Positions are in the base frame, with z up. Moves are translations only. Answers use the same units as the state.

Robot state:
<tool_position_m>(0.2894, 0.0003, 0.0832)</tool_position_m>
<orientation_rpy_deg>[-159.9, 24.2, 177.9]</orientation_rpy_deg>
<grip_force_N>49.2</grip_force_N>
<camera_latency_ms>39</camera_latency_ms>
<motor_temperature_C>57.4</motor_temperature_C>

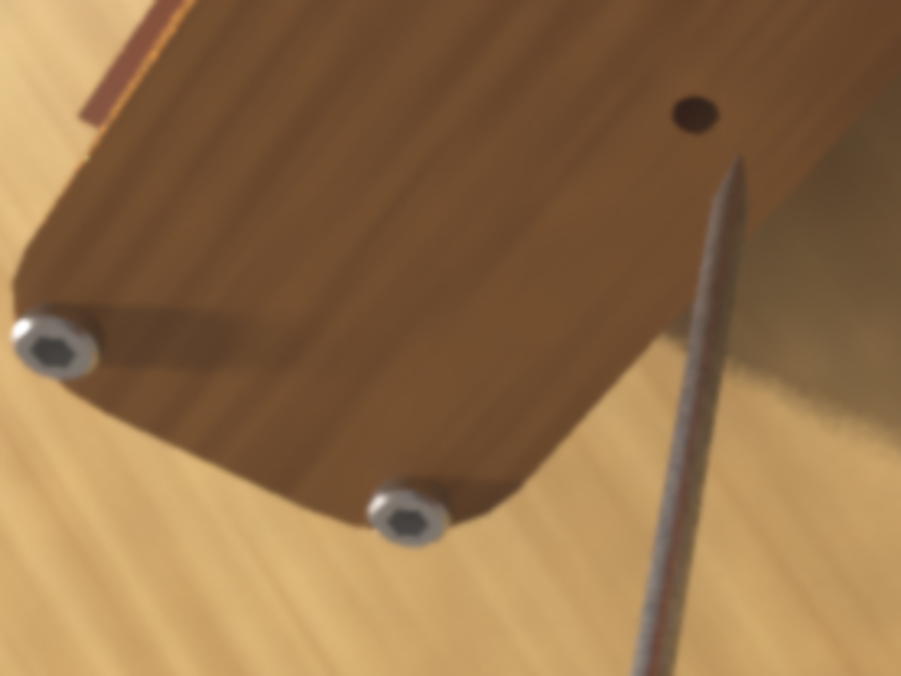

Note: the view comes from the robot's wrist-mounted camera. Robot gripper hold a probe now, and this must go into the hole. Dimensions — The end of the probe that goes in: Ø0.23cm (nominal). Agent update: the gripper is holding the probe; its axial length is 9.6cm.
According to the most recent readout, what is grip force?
49.2 N

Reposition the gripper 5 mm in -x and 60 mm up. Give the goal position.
(0.2844, 0.0003, 0.1432)
